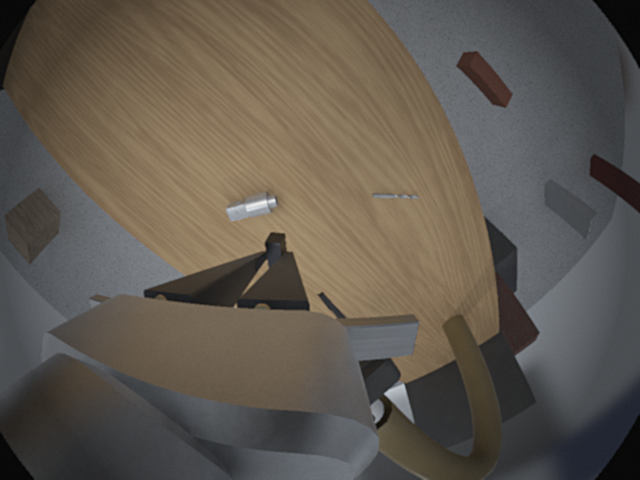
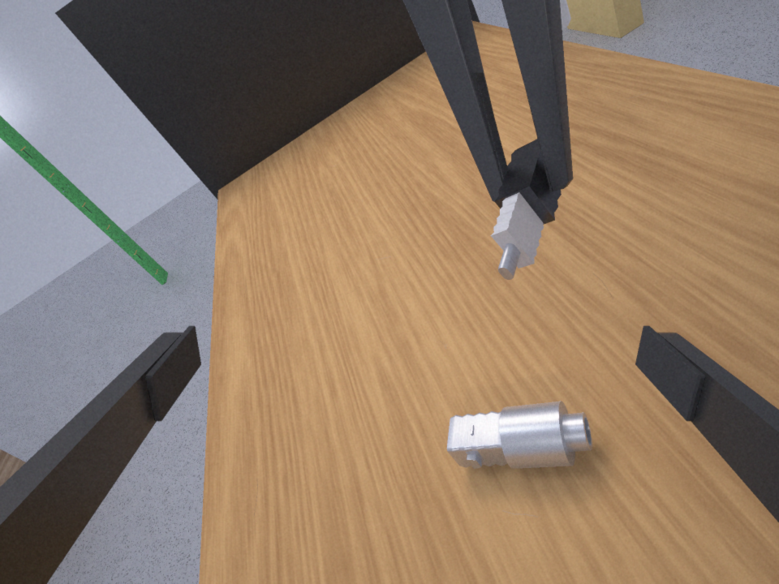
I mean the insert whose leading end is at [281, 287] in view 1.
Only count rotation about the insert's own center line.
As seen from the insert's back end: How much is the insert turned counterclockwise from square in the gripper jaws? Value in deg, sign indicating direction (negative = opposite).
-10
